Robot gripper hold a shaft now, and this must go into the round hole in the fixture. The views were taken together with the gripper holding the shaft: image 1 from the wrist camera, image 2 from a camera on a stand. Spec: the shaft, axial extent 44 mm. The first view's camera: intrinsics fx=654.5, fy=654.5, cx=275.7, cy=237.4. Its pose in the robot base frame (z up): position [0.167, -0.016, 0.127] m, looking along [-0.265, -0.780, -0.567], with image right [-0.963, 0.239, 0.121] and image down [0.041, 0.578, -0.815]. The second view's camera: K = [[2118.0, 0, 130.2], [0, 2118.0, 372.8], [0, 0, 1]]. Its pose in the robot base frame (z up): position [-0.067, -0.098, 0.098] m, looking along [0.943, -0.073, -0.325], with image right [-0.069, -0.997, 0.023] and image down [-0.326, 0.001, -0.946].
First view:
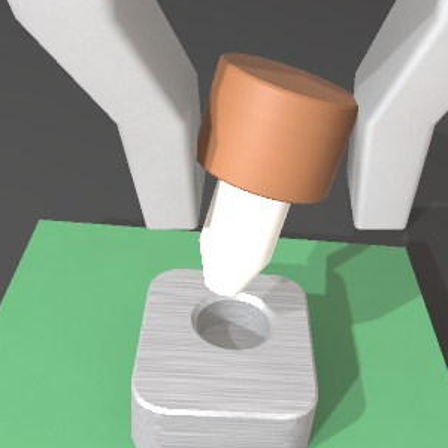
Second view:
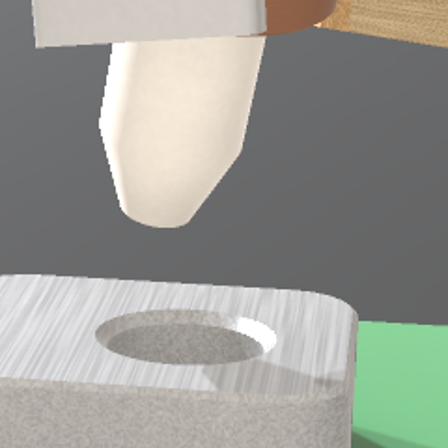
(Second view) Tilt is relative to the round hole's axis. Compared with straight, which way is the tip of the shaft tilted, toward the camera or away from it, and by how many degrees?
Away from the camera, 13°
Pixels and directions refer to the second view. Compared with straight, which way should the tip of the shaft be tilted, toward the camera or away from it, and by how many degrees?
Toward the camera, 13°
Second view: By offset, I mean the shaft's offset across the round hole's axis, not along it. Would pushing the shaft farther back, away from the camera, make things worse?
Yes
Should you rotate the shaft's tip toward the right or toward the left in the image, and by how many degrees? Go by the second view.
Toward the right, 9°
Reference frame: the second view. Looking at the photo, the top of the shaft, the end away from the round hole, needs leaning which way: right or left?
left
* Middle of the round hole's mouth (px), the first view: (234, 319)
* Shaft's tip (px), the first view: (222, 286)
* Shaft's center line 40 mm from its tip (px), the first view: (285, 98)
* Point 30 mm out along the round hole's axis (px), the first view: (247, 203)
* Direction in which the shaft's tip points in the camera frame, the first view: [-0.31, 0.87, 0.38]
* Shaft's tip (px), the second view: (155, 209)
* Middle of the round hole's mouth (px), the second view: (185, 336)
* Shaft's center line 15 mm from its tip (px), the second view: (181, 77)
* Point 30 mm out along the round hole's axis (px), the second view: (195, 45)
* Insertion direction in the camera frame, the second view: [-0.02, 0.95, 0.32]
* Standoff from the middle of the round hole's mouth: 12.3 mm
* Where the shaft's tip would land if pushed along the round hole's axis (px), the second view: (152, 324)
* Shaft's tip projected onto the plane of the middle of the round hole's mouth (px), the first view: (218, 330)
